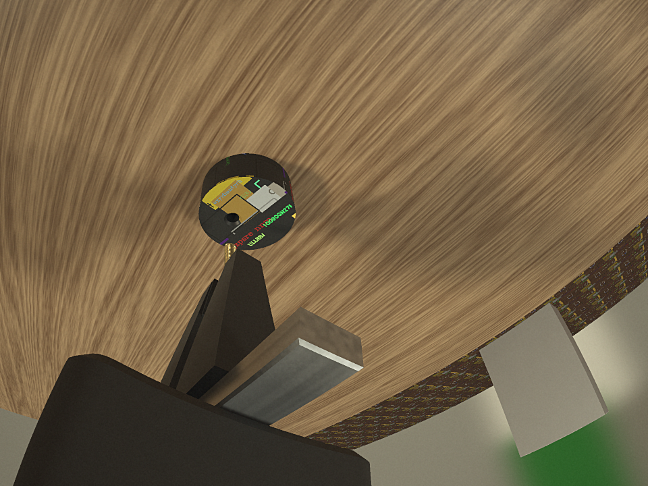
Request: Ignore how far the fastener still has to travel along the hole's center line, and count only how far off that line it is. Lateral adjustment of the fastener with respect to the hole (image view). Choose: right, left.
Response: Right
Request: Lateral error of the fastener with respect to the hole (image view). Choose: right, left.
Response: Left
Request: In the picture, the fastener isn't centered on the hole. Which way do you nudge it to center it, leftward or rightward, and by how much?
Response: Rightward, 0.9 mm
